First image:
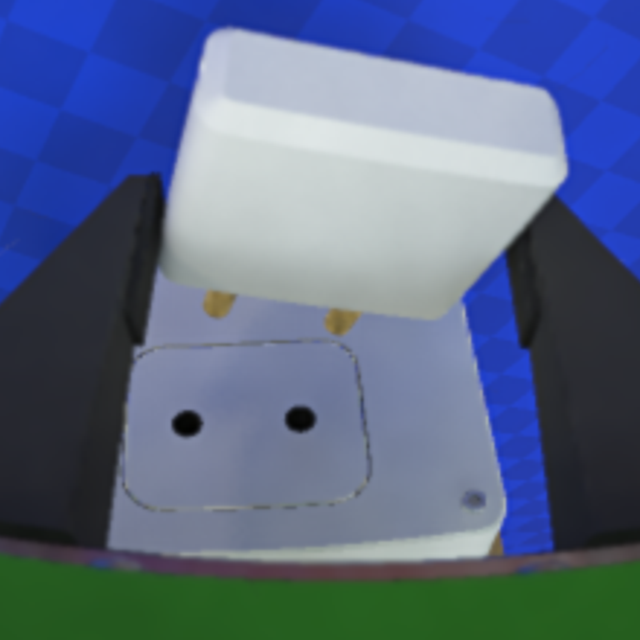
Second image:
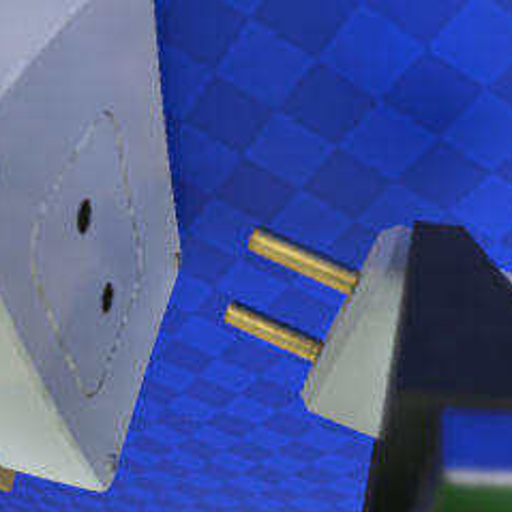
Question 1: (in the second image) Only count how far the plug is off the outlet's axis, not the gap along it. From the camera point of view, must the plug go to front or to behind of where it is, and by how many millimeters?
To front, 10 mm
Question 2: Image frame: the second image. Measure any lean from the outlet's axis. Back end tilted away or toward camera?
away
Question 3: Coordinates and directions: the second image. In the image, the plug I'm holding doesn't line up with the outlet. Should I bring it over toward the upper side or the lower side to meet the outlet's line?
lower
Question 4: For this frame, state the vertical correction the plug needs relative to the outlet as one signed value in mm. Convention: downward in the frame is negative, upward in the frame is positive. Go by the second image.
-1 mm
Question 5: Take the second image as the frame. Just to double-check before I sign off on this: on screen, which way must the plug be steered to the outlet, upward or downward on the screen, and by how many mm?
Downward, 1 mm
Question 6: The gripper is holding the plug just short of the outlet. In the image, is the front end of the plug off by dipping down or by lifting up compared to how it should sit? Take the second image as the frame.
up
